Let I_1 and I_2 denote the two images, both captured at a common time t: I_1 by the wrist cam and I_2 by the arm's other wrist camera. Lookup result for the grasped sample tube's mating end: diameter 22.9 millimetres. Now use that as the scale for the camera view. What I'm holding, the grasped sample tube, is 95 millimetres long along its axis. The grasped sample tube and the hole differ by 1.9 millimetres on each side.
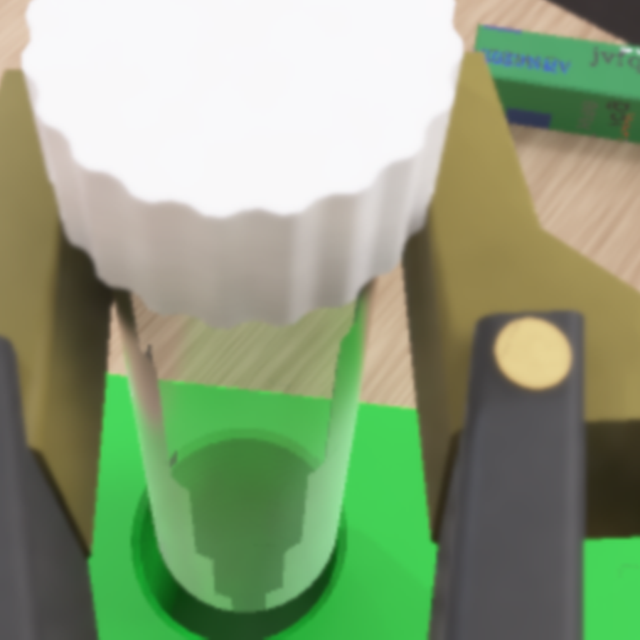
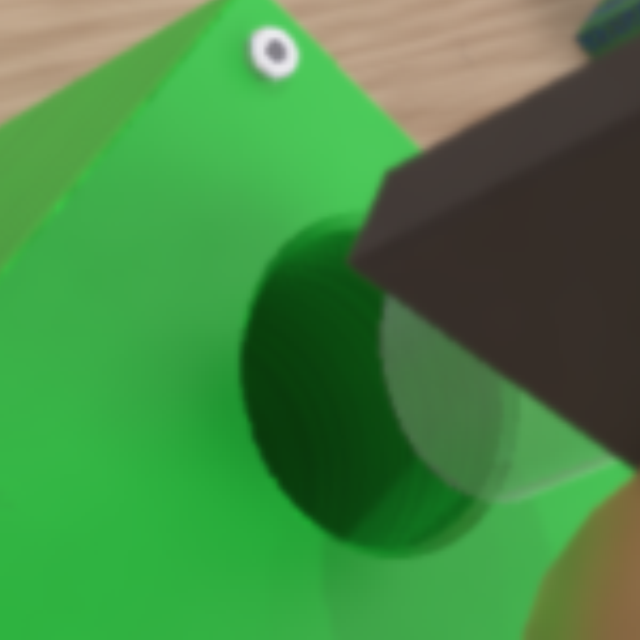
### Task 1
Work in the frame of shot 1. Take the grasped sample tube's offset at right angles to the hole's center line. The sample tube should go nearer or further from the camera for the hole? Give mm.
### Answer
Further, 1.6 mm.
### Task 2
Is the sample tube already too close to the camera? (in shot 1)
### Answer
Yes
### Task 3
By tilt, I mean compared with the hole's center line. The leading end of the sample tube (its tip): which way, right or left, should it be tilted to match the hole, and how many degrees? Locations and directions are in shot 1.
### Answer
Right, 3°
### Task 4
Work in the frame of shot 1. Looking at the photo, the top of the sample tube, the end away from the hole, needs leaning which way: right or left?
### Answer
left
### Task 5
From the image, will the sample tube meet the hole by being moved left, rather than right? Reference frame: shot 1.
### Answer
Yes
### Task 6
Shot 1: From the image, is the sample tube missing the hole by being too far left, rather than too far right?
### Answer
No
